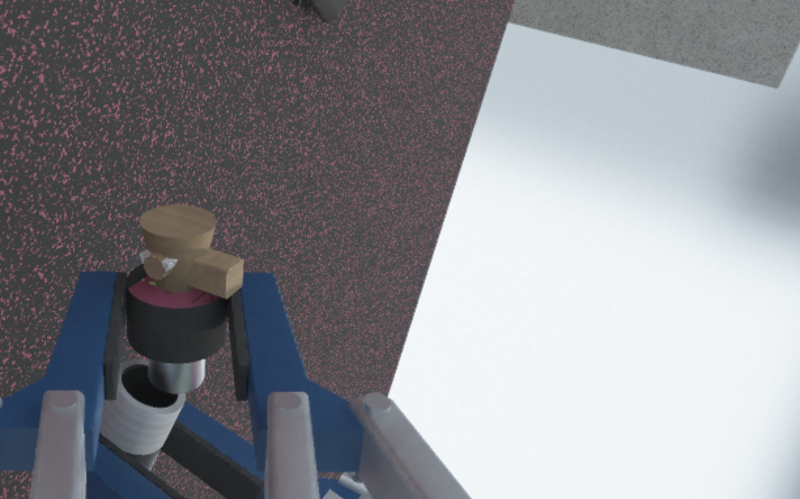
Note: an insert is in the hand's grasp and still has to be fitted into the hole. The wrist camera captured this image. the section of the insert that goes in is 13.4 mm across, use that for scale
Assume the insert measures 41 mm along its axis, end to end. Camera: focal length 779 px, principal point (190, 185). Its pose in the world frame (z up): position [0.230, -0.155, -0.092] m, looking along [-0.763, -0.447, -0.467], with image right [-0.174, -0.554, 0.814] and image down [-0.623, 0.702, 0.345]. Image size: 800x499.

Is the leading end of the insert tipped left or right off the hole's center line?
Right
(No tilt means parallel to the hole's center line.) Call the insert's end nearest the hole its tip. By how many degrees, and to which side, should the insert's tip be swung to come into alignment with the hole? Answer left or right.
21 degrees, left
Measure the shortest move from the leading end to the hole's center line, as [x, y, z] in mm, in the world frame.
[4.1, 4.0, -2.8]
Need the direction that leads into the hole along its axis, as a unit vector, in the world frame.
[-0.75, 0.63, -0.20]
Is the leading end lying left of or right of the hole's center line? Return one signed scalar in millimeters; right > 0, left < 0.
4.7
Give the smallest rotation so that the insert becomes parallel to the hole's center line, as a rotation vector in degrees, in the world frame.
[-10, -16, -11]
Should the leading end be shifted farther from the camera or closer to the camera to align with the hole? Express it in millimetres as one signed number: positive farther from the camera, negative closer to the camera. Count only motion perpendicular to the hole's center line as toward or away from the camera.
-4.3
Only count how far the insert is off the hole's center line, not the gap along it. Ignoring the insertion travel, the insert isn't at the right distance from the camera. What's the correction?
Bring it closer to the camera.
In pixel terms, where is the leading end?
(176, 376)
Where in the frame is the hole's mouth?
(150, 385)
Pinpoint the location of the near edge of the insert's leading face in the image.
(169, 393)
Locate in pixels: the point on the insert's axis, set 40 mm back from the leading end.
(178, 225)
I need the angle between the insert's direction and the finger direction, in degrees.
90 degrees
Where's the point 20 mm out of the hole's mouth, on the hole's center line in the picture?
(181, 319)
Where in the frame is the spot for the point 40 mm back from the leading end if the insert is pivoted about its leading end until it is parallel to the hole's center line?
(244, 240)
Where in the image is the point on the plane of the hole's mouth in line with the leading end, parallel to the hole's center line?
(172, 384)
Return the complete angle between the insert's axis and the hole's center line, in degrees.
21 degrees
